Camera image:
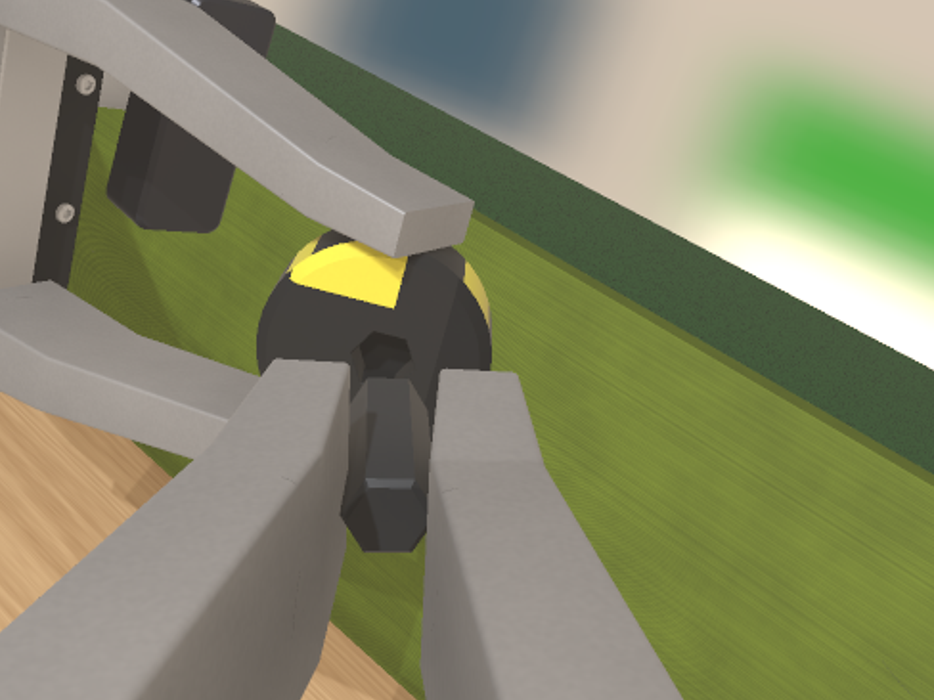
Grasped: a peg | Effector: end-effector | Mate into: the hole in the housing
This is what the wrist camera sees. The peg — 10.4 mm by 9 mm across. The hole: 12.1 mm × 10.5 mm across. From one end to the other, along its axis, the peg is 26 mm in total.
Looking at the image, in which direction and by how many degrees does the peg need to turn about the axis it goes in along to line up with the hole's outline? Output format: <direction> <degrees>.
clockwise 12
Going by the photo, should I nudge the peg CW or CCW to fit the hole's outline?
Nudge it 12° CW.
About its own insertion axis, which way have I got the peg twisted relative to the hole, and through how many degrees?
Counterclockwise, through 12 degrees.
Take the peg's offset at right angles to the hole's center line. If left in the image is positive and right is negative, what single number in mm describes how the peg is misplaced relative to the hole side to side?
-2.2 mm
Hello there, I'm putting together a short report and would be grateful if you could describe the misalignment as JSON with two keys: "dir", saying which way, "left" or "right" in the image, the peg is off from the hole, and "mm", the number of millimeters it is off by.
{"dir": "right", "mm": 2.2}
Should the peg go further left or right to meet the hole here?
left
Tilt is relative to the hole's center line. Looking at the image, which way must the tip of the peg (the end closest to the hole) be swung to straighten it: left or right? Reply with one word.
right
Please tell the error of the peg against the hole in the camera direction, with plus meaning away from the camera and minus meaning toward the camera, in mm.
-18.6 mm
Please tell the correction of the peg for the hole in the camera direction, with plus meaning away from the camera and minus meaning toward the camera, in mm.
+18.6 mm
